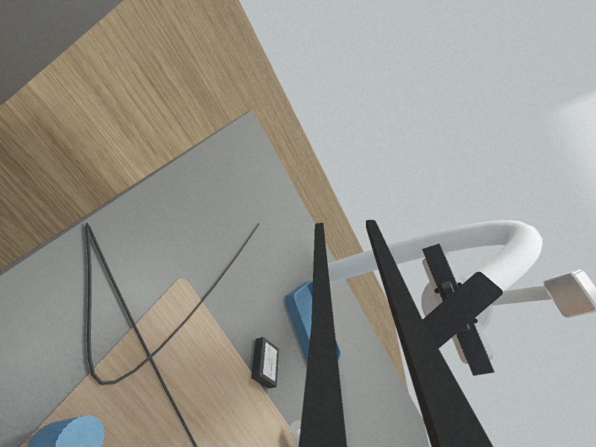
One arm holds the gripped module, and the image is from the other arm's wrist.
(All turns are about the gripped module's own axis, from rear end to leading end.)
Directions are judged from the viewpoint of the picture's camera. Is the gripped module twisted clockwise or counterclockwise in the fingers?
Counterclockwise
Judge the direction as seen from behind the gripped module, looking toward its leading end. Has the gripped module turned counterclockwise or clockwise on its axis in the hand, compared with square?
Clockwise
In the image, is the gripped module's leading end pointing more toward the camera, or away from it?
Toward
